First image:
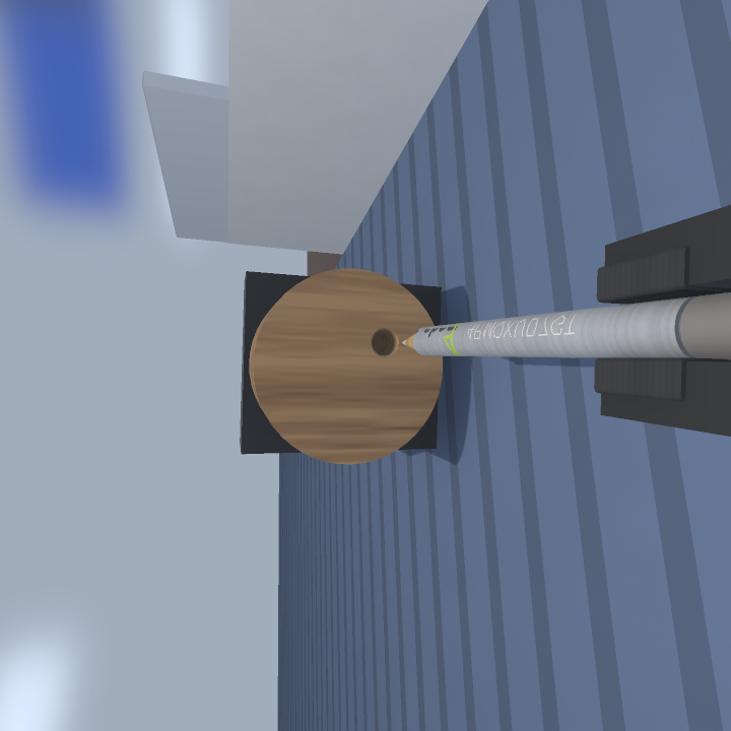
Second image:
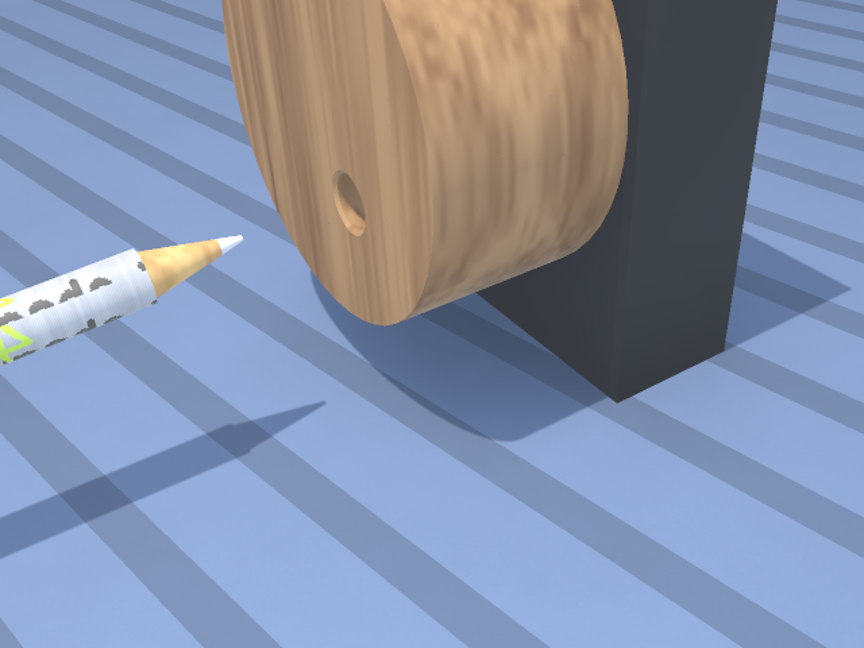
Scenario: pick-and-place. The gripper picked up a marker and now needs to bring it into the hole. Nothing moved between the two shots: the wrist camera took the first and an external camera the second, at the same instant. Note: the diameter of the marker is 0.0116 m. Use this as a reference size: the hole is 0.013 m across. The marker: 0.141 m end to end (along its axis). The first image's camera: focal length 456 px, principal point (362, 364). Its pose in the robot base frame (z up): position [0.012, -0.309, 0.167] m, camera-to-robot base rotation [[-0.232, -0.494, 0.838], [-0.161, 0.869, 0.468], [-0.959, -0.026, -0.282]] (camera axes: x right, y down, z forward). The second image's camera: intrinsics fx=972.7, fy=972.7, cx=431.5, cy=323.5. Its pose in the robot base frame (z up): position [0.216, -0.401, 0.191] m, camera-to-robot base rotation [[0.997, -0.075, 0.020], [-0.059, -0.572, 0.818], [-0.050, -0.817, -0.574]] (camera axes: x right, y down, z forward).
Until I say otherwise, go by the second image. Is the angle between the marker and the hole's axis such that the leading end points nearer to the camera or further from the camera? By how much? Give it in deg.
2° nearer
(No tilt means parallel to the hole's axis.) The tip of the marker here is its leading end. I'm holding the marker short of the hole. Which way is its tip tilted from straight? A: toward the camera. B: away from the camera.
A
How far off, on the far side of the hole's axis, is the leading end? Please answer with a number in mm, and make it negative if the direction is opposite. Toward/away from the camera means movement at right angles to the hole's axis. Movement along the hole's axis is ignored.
0.9
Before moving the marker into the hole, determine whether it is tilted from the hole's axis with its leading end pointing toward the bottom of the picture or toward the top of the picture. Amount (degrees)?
3° up
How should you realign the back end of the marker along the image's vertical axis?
Tilt it up
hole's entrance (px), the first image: (385, 342)
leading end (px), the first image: (403, 342)
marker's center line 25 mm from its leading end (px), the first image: (430, 341)
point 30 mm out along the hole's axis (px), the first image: (407, 340)
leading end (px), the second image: (242, 237)
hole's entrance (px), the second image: (348, 203)
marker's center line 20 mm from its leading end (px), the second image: (149, 274)
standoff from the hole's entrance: 24.4 mm
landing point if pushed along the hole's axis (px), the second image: (347, 203)
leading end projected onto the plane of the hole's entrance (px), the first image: (385, 344)
